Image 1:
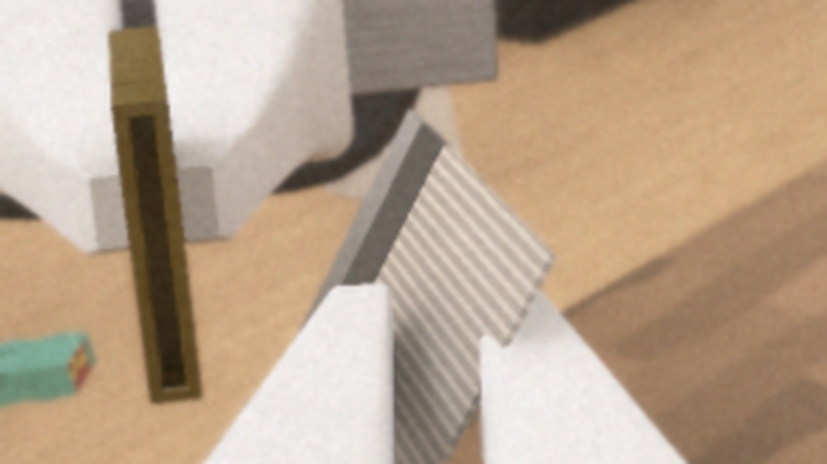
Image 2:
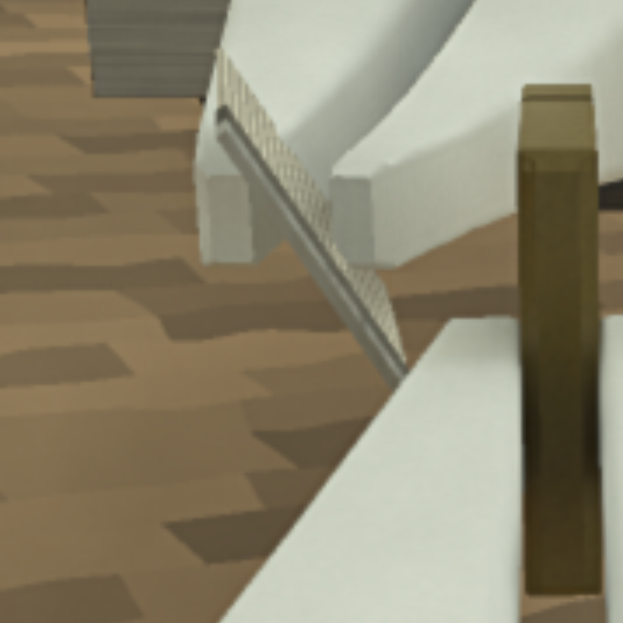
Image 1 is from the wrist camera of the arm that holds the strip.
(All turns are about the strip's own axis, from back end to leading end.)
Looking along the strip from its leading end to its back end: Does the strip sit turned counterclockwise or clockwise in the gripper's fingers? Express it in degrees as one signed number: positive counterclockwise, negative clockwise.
30
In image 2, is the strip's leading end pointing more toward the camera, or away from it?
Toward
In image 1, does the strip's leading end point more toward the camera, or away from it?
Away
